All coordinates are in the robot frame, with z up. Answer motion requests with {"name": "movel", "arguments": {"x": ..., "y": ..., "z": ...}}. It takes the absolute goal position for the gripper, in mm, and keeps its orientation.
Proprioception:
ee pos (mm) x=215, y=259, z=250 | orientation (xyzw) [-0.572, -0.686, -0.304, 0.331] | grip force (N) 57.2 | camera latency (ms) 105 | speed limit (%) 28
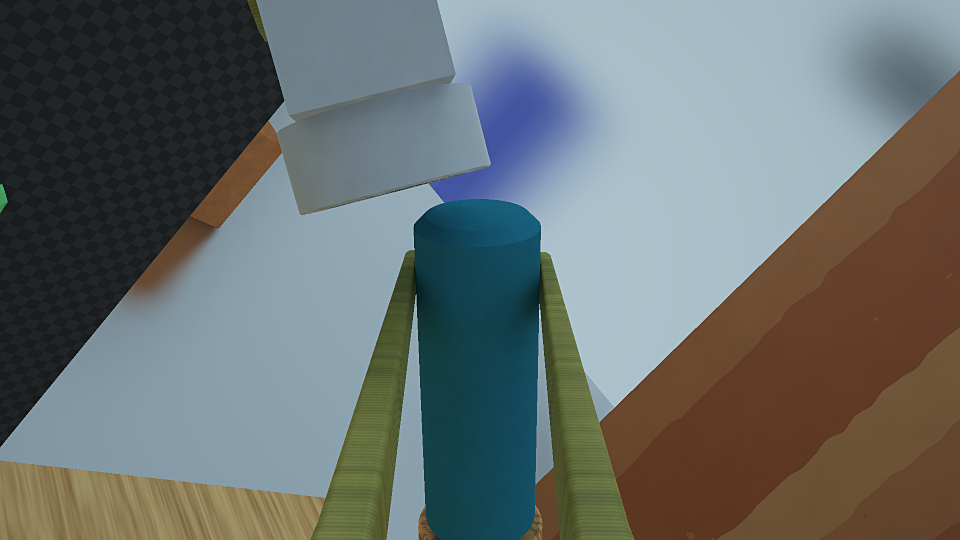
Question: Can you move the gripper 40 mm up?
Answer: {"name": "movel", "arguments": {"x": 215, "y": 259, "z": 290}}
